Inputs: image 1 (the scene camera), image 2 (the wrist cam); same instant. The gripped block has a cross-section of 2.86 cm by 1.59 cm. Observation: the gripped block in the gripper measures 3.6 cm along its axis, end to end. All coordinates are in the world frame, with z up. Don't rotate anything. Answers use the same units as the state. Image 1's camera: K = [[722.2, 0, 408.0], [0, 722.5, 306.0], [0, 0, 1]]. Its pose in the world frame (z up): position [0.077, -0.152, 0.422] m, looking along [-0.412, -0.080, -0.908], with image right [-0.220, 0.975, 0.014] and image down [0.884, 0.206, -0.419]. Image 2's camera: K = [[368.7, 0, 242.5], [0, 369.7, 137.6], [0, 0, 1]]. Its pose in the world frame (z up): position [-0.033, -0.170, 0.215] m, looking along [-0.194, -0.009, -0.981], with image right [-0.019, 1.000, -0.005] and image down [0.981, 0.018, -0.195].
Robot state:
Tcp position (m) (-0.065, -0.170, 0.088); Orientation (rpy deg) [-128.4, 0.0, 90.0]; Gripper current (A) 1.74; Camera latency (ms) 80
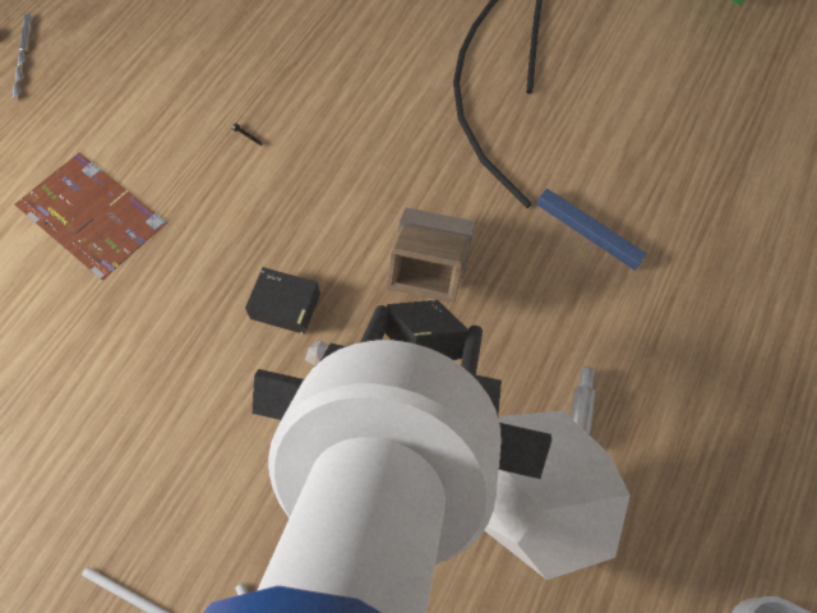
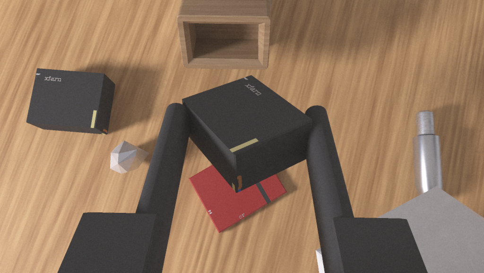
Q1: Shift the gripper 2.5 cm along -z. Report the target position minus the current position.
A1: (0.000, 0.000, -0.025)
